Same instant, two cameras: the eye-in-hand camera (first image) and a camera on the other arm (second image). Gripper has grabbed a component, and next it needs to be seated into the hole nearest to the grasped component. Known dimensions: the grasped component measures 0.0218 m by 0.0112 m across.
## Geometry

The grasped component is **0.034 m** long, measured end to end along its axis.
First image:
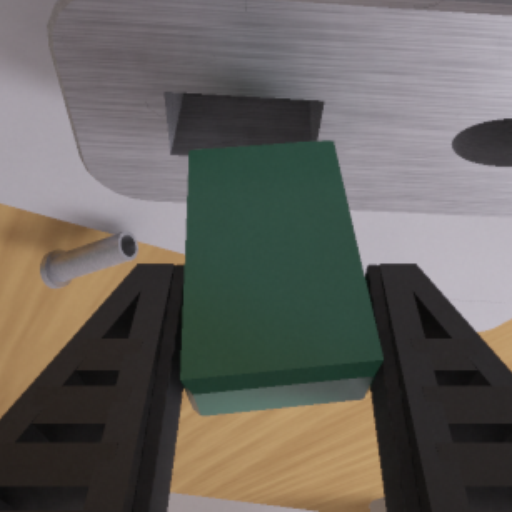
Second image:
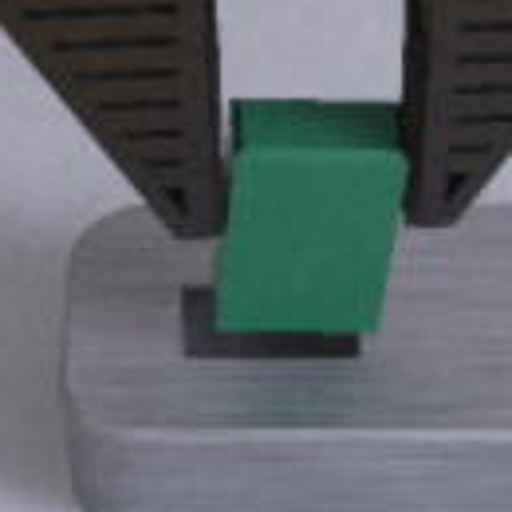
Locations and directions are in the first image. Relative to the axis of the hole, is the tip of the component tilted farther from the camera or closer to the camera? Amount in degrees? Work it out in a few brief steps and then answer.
Tip at [262, 162]
30 mm back along its center line: [280, 361]
If it were straight, that would be at [256, 355]
The difference has a component of 6.3 px farther from the camera
At about 3.54 px/mm, that's 6.3 / 3.54 = 1.8 mm
Its back end leans asin(1.8 / 30) = 3° that way, so its tip points closer to the camera
Answer: 3° closer
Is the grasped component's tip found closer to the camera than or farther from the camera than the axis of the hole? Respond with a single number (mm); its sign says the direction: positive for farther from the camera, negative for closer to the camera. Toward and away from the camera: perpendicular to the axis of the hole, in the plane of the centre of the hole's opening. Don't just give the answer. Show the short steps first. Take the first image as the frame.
The first image: tip at [262, 162], hole at [243, 129]
The second image: tip at [293, 306], hole at [270, 321]
Let g be the gap along the axis, d the offset away from the first image's camera, and s the offset to the right in the first image
s ≈ 3.3 mm
In the first image it looks 5.1 mm out along the axis: 0.7 g + 0.72 d - 0.02 s = 5.1
In the second image it looks 2.0 mm out along the axis: 0.71 g - 0.7 d - 0.01 s = 2.0
Solving: g = 5.1 mm, d = 2.2 mm
Answer: 2.2
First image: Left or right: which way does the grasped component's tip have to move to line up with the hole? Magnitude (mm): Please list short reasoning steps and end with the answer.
Tip at [262, 162], hole at [243, 129]
Gap along the axis ≈ 5.1 mm
Pushed straight in, it lands at [262, 139]
Its miss has a component of 19.7 px right
Scale that way ≈ 6.02 px/mm
Offset = 19.7 / 6.02 = 3.3 mm
Answer: 3.3 mm left
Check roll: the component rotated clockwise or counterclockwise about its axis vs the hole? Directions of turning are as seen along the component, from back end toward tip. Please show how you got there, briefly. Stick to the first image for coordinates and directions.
Across its tip, its midline runs from [201, 166] to [322, 158]
Matched to the hole, that would run from [200, 164] to [321, 161]
So it's rolled about 4° counterclockwise
Answer: counterclockwise
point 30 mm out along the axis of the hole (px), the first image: [231, 303]
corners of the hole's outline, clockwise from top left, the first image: [163, 91], [324, 100], [313, 162], [170, 155]
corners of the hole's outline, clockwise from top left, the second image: [181, 285], [359, 285], [361, 358], [178, 358]
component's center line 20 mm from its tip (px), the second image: [308, 202]
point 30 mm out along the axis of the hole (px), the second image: [267, 155]
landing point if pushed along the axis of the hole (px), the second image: [294, 332]
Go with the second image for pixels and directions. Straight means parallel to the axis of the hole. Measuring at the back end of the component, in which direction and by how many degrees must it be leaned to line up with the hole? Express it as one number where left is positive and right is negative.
+6°
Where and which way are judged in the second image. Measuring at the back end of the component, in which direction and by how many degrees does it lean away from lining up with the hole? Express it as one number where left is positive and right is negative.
-6°
